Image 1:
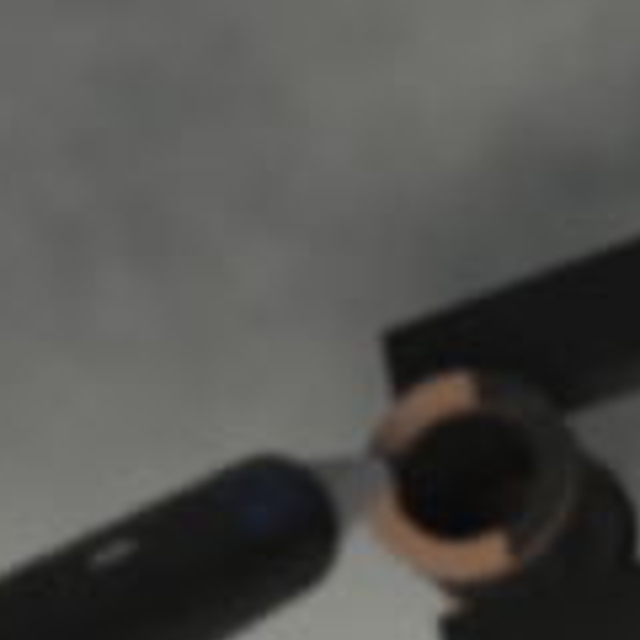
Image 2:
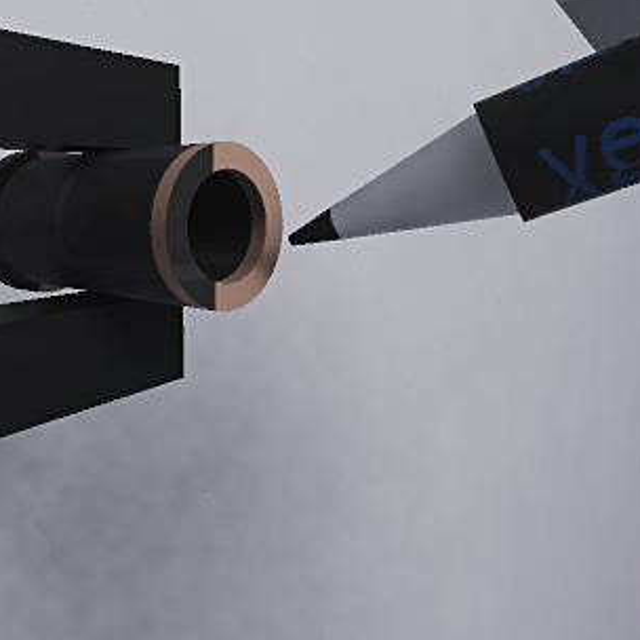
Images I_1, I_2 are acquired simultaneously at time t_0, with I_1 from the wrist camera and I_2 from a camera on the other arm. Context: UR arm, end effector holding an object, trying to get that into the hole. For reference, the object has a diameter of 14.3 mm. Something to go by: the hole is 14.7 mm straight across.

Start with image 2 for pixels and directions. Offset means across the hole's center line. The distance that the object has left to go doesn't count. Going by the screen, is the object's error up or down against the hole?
The error is down on the screen.

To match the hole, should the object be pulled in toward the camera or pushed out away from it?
Pulled in

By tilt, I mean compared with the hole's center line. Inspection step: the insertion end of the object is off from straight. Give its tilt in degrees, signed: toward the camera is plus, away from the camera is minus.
18°

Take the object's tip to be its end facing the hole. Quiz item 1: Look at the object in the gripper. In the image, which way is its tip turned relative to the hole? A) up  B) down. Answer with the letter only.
B

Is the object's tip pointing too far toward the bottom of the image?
Yes

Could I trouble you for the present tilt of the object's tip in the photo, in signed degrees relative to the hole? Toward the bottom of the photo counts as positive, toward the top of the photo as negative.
+22°
